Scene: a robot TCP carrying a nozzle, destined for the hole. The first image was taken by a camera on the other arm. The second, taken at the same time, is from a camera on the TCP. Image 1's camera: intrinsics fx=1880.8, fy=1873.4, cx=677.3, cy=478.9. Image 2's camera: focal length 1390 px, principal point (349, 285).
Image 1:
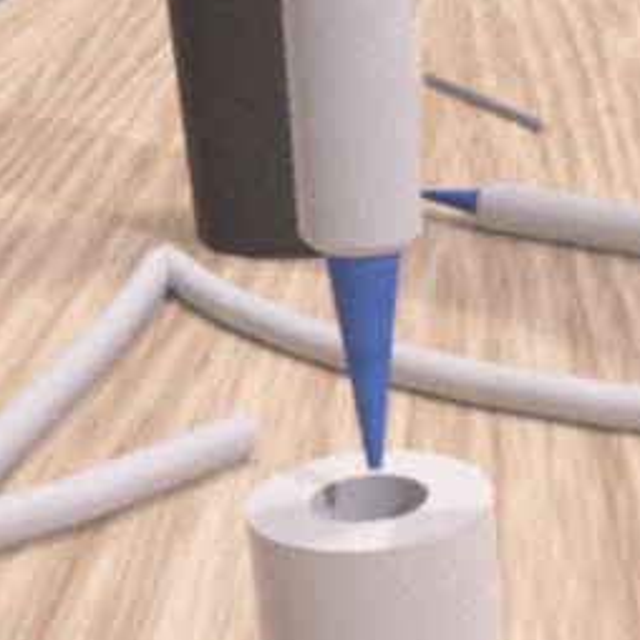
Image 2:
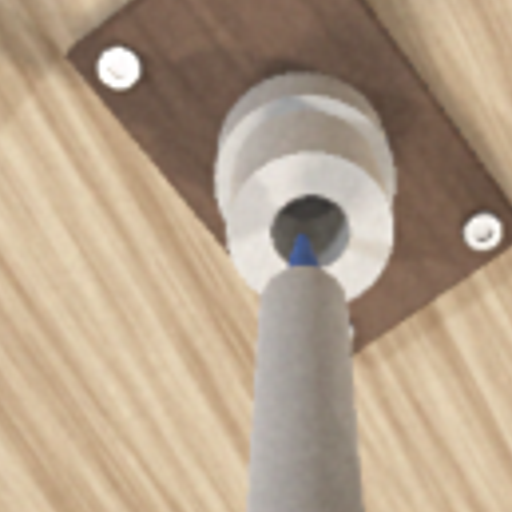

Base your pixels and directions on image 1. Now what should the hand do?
It's lined up and straight, so guide it straight in.
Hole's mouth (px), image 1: (369, 497)
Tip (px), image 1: (375, 467)
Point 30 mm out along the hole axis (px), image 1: (335, 140)
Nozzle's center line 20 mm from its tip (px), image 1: (361, 231)
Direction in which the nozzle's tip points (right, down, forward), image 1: [-0.01, 0.92, 0.39]
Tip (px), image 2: (302, 238)
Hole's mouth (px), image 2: (310, 232)
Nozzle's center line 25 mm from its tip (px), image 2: (303, 325)
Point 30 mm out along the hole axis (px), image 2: (320, 332)
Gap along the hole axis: 3.0 mm
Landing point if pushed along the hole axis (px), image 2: (302, 230)
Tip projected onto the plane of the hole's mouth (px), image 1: (378, 501)
